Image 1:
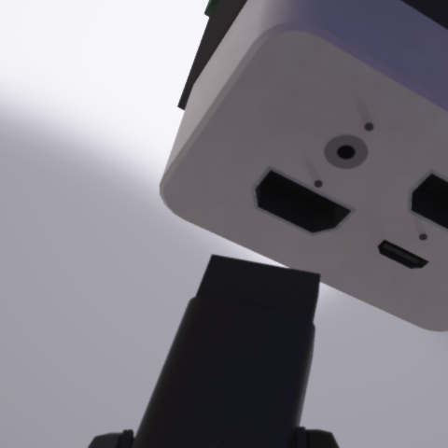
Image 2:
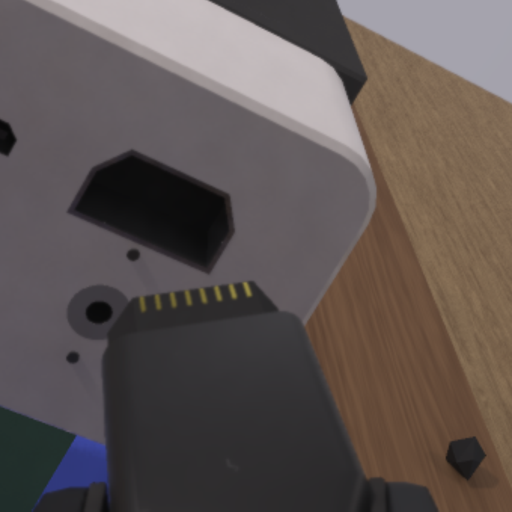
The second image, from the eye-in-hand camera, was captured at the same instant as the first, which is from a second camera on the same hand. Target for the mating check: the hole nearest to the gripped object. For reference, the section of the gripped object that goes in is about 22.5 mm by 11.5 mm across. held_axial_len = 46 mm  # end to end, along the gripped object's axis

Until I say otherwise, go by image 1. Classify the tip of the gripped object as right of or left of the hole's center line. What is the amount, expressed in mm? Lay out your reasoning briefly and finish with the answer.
Tip at [265, 280], hole at [298, 205]
Gap along the axis ≈ 26.4 mm
Pushed straight in, it lands at [275, 193]
Its miss has a component of 23.9 px left
Scale that way ≈ 4.12 px/mm
Offset = 23.9 / 4.12 = 5.8 mm
So: left, 5.8 mm

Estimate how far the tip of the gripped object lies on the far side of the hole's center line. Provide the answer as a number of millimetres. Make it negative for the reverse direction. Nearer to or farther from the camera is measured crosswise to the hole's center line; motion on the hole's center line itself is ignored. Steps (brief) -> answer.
Image 1: tip at [265, 280], hole at [298, 205]
Image 2: tip at [194, 327], hole at [160, 208]
Let g be the gap along the axis, d the offset away from image 1's camera, and s the offset to the right in image 1
s ≈ -5.8 mm
In image 1 it looks 15.8 mm out along the axis: 0.7 g + 0.72 d + 0.02 s = 15.8
In image 2 it looks 15.0 mm out along the axis: 0.47 g - 0.88 d + 0.08 s = 15.0
Solving: g = 26.3 mm, d = -3.5 mm
So: -3.5

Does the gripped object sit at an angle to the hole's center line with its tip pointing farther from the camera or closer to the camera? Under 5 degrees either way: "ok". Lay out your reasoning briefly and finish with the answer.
If it were straight, the gripped object would be seen about 51° from end-on
It's seen about 54° from end-on
Its back end leans 54 - 51 = 3° farther from the camera, so its tip points closer to the camera
So: ok

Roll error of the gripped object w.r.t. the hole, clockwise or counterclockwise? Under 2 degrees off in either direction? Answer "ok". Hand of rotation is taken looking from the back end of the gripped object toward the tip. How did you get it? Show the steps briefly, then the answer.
Across its tip, its midline runs from [213, 271] to [319, 290]
Matched to the hole, that would run from [219, 255] to [310, 306]
So it's rolled about 30° counterclockwise
So: counterclockwise
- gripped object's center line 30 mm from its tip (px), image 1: [224, 423]
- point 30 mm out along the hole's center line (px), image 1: [291, 308]
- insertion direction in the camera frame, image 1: [0.05, -0.58, 0.81]
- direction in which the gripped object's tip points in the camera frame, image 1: [0.19, -0.59, 0.78]
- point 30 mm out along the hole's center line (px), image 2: [148, 321]
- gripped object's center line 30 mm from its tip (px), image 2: [230, 484]
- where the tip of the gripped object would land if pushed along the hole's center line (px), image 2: [197, 227]
